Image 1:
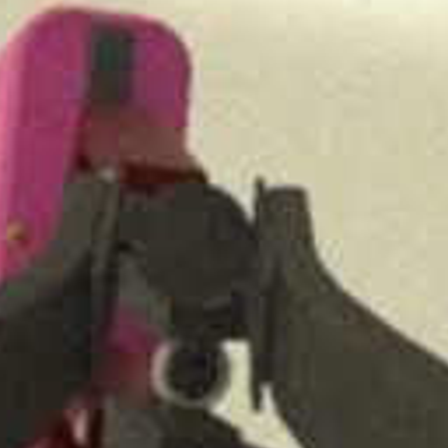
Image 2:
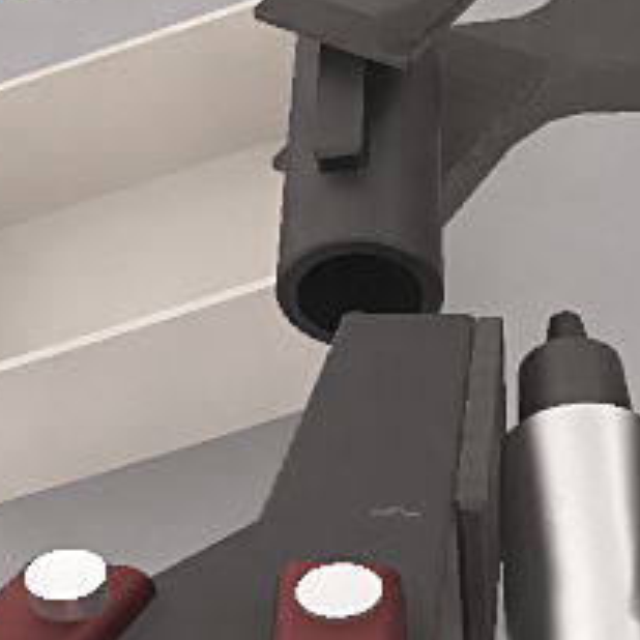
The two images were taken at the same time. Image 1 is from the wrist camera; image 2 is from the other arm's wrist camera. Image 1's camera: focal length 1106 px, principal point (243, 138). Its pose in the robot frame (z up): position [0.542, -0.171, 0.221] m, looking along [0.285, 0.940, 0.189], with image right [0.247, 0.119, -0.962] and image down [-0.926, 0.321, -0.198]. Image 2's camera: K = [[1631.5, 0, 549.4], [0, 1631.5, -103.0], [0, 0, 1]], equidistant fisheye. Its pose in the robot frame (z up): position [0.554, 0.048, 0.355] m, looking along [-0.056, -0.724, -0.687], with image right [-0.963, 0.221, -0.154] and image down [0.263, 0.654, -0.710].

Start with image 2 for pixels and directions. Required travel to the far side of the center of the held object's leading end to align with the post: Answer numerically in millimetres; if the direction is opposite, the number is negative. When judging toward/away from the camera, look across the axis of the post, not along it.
0.3

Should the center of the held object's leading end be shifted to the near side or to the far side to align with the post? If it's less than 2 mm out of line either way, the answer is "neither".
neither
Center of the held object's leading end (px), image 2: (359, 297)

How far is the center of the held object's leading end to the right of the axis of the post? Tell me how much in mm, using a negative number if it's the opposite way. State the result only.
-15.5

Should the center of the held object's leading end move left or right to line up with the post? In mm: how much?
Right, 15.5 mm
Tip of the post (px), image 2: (565, 322)
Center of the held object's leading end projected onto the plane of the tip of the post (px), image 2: (359, 327)
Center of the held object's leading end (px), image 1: (199, 260)
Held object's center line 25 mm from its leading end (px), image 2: (365, 89)

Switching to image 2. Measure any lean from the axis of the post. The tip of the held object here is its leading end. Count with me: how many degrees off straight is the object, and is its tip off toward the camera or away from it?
2 degrees, away from the camera.
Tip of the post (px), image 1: (194, 375)
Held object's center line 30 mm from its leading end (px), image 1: (194, 246)
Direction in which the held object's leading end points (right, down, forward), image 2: [0.07, 0.55, -0.83]
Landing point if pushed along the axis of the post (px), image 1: (199, 262)
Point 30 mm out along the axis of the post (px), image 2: (539, 82)
